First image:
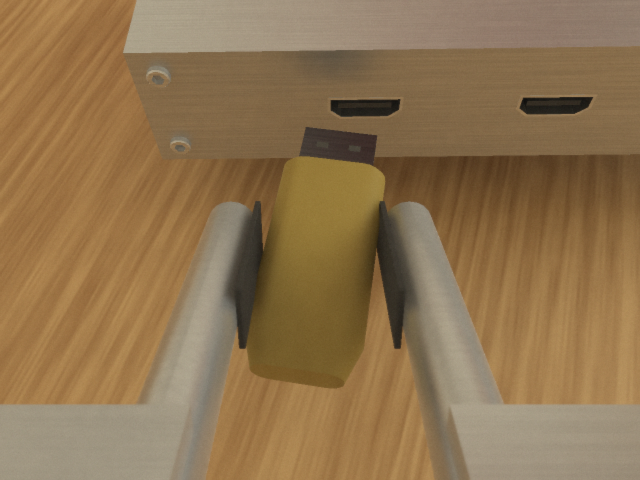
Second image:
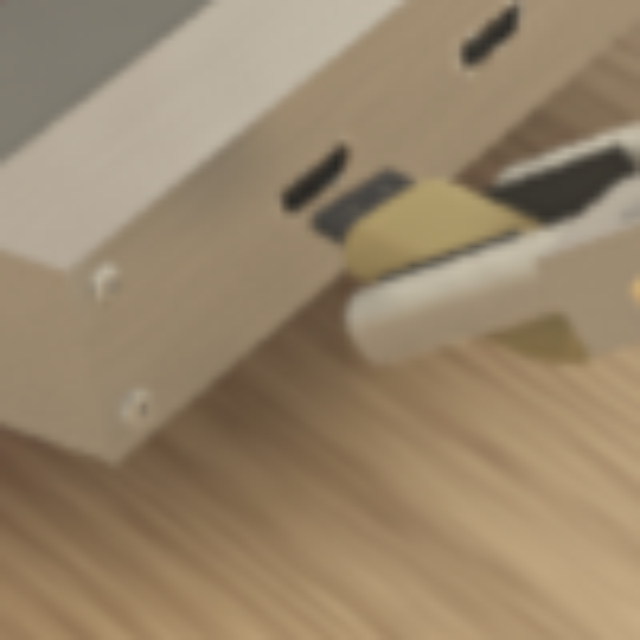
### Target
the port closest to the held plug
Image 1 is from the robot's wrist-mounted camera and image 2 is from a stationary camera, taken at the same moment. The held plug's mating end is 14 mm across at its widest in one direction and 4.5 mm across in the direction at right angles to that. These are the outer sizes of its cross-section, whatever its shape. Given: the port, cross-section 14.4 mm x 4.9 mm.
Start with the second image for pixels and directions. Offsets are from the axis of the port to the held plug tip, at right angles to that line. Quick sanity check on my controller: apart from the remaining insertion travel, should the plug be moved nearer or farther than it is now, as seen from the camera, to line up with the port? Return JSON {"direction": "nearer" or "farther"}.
{"direction": "farther"}
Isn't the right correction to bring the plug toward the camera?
No
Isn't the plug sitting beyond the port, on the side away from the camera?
No
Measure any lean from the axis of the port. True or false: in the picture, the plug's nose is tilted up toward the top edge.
True
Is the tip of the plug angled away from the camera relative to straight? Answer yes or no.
yes
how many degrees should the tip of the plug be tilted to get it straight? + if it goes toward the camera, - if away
+7°
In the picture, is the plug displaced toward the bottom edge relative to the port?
Yes
